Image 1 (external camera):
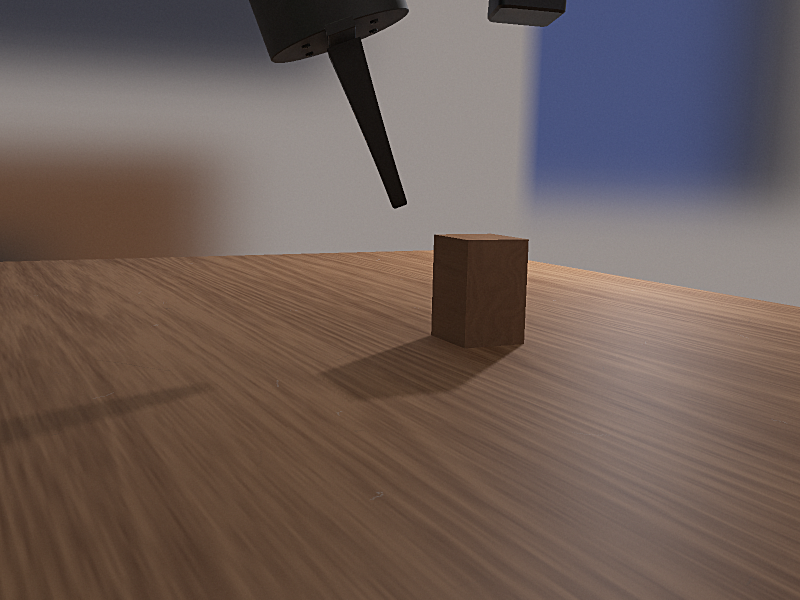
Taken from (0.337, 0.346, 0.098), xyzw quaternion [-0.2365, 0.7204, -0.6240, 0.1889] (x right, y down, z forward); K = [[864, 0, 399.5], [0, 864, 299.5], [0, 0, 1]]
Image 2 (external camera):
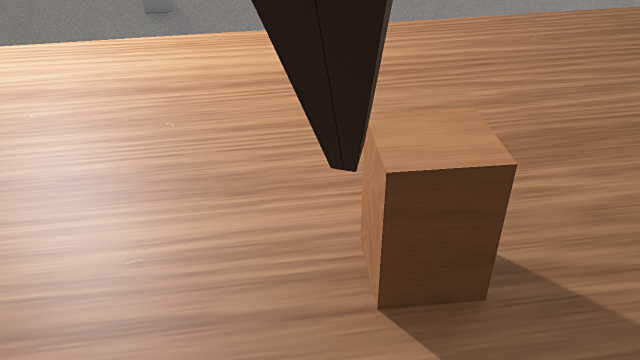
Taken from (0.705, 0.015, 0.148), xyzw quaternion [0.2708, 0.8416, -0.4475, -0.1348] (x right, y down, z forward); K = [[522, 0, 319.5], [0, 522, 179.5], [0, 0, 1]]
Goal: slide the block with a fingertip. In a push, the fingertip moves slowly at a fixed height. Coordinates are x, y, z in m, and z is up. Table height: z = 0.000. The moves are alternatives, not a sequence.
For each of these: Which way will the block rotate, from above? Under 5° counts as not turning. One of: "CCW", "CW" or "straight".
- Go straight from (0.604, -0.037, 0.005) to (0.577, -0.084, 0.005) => CCW
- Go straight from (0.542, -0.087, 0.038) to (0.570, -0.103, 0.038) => CCW
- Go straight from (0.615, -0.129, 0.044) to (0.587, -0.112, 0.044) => CW
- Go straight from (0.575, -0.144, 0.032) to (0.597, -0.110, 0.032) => CCW
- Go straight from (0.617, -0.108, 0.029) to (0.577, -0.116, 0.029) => CW
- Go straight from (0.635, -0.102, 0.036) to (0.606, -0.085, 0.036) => CCW
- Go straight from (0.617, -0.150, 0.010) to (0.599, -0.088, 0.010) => CCW
